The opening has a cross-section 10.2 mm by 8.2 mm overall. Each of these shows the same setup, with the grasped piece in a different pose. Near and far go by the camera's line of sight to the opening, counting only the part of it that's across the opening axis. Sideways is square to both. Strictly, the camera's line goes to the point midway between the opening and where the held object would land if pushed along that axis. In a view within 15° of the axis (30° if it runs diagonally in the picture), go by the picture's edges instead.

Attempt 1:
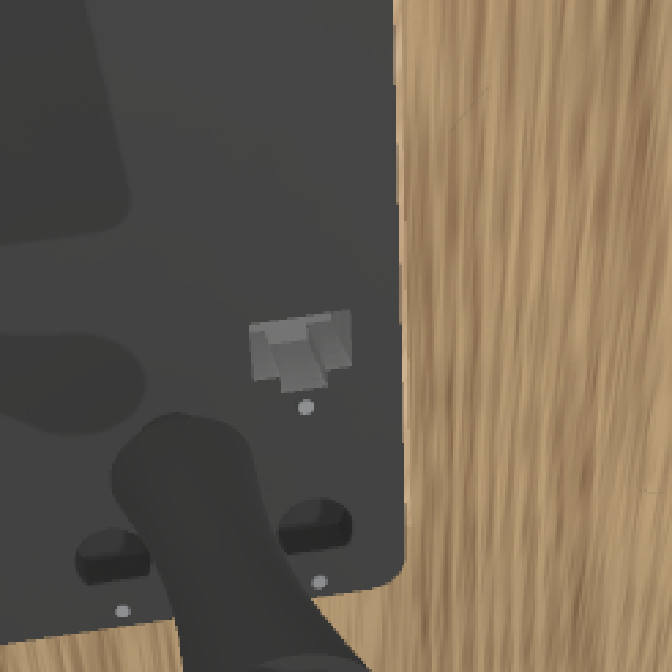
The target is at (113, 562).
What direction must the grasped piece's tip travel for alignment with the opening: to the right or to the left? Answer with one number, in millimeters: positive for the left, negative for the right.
8.3

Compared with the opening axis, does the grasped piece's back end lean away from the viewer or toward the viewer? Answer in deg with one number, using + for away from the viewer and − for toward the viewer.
0

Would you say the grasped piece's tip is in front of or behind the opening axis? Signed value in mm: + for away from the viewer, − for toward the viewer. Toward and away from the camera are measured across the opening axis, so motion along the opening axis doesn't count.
-23.5

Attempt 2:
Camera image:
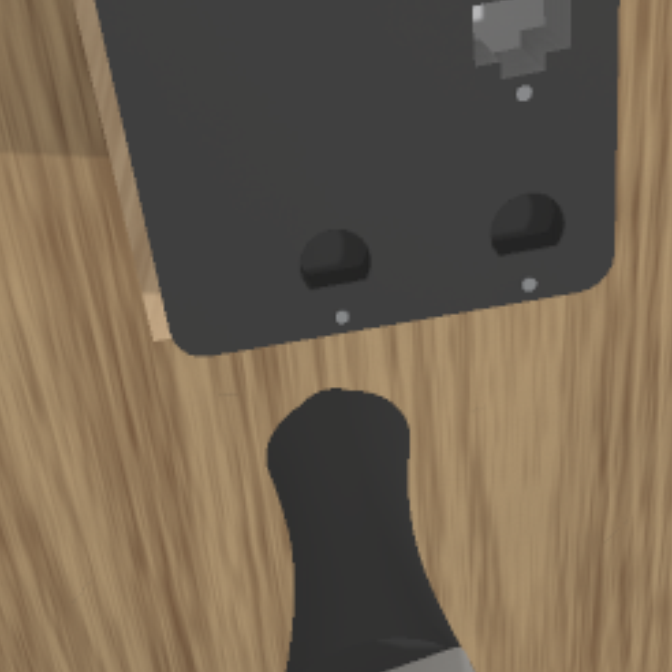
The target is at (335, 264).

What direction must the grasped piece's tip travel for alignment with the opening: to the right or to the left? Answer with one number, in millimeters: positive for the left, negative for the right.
-3.9

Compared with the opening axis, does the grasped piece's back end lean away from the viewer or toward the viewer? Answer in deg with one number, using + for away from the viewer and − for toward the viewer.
-1

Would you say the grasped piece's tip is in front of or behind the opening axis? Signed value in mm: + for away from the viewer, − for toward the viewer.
0.2

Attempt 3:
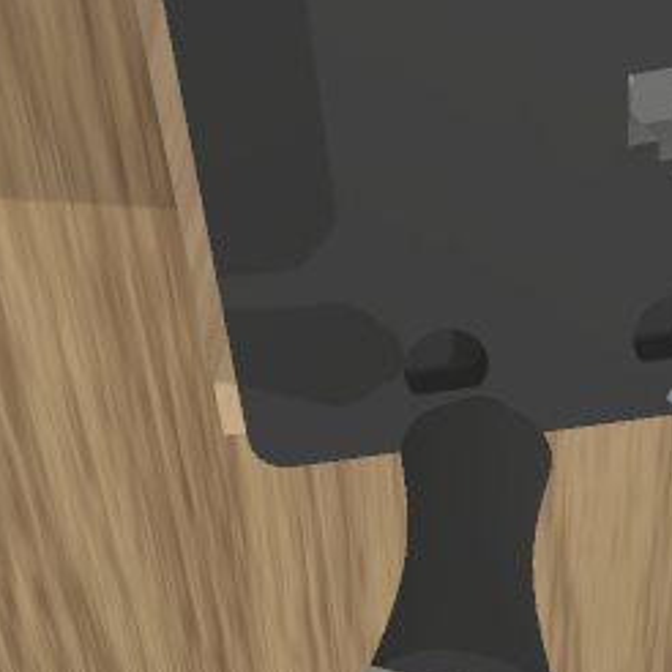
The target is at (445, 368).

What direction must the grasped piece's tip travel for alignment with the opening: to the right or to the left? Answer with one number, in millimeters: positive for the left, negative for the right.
1.4

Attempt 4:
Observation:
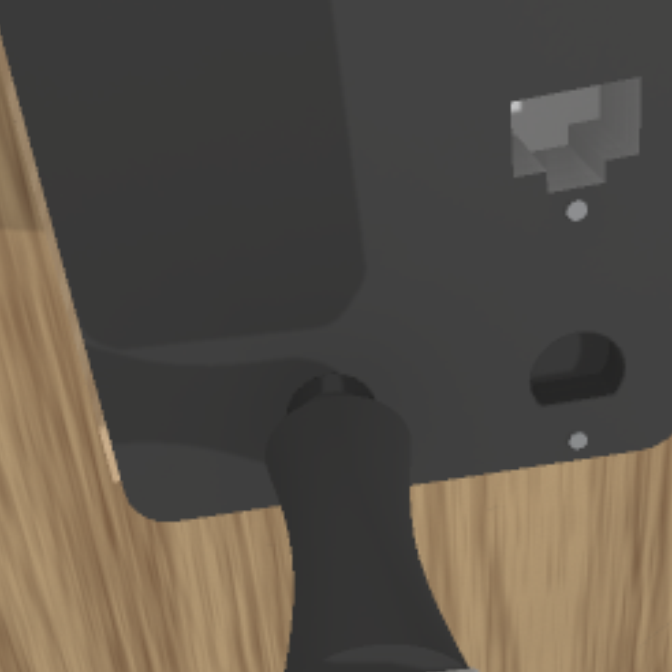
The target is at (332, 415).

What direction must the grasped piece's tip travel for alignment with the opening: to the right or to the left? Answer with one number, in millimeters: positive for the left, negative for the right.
0.0

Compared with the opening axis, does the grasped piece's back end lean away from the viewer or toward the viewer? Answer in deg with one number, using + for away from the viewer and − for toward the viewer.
0

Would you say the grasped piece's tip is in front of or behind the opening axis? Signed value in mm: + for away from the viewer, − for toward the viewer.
0.0

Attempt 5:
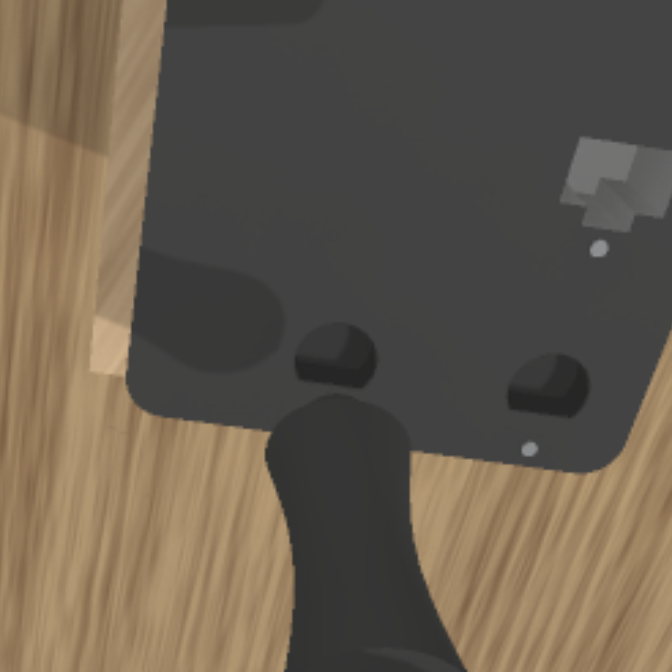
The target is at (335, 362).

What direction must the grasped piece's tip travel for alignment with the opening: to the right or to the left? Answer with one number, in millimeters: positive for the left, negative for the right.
-1.5

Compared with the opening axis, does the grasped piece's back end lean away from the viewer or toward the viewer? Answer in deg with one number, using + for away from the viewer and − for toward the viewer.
0

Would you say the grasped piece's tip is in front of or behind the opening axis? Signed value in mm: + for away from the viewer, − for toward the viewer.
0.1

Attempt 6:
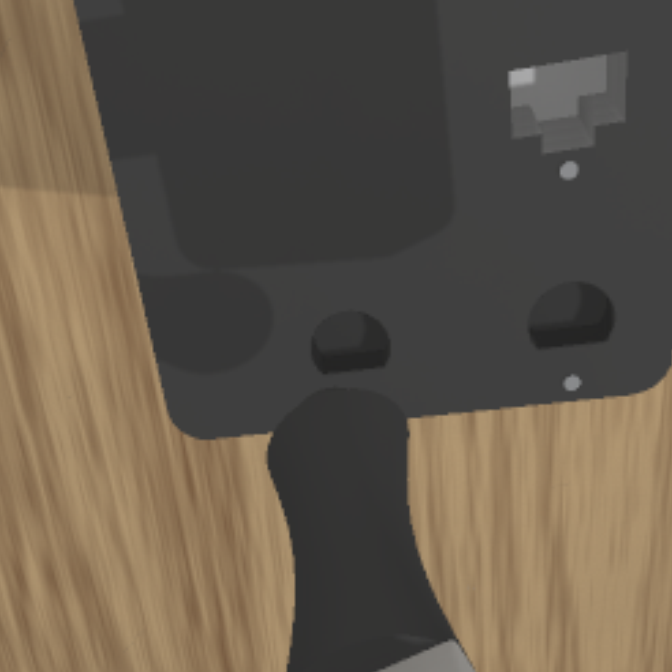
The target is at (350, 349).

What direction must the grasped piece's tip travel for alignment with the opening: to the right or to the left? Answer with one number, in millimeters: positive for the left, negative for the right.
-1.1

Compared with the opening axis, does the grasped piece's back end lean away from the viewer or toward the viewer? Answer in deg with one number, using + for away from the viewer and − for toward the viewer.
0

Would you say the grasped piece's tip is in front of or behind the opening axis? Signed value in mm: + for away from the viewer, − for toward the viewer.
-1.2
